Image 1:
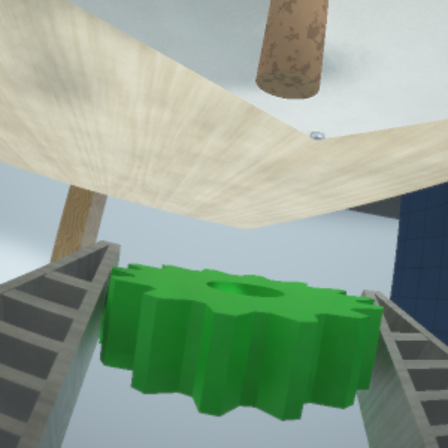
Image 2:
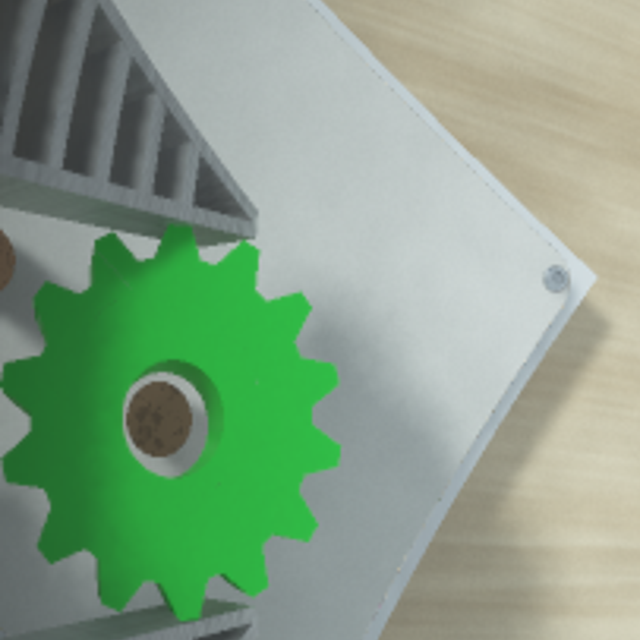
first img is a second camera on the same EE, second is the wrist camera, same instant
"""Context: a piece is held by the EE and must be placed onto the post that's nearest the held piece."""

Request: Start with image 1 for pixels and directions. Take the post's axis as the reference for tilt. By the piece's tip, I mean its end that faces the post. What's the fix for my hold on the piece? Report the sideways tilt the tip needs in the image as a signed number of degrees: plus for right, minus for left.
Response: 2°
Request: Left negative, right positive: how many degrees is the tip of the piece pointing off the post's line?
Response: -2°
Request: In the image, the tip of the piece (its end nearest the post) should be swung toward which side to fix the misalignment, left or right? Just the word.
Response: right
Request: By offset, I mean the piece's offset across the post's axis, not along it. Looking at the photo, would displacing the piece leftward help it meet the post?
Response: No
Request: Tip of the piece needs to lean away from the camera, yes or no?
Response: Yes
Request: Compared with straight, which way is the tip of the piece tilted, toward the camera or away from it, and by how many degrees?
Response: Toward the camera, 7°
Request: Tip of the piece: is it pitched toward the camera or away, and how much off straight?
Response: Toward, 7°
